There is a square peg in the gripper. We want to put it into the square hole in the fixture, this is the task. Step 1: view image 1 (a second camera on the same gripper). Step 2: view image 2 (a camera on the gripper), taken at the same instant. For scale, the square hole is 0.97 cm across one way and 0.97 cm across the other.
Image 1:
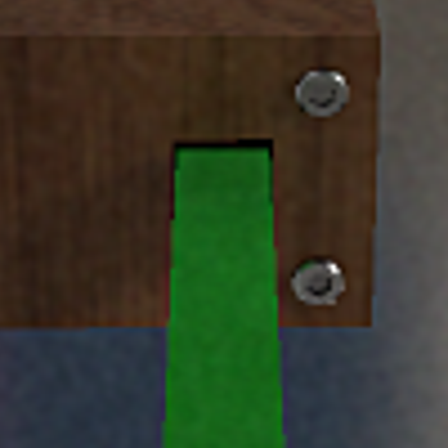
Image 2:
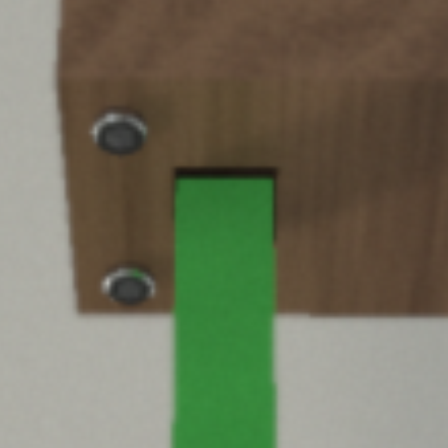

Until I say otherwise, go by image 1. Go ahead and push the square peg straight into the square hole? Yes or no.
Yes. It's lined up and straight, so guide it straight in.
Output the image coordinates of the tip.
(223, 192)
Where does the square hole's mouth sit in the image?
(222, 186)
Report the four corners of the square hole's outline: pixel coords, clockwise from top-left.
(171, 140), (273, 139), (272, 232), (172, 232)
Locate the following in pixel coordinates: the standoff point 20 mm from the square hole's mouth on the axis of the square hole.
(222, 275)
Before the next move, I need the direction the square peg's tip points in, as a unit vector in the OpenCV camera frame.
[0.00, -0.49, 0.87]
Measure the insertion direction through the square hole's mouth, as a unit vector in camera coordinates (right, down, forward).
[0.00, -0.48, 0.88]
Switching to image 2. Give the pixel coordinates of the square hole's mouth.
(225, 205)
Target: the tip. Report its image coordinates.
(224, 213)
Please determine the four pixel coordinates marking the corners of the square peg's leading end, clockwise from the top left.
(176, 178), (272, 178), (270, 246), (178, 246)
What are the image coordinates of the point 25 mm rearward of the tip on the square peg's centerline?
(224, 423)
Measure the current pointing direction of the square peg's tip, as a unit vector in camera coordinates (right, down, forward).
[0.00, -0.86, 0.51]
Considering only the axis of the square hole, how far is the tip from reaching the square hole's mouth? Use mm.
1 mm
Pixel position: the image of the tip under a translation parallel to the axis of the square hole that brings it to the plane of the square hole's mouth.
(224, 204)
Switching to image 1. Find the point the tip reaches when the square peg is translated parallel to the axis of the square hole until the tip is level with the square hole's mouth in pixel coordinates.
(223, 187)
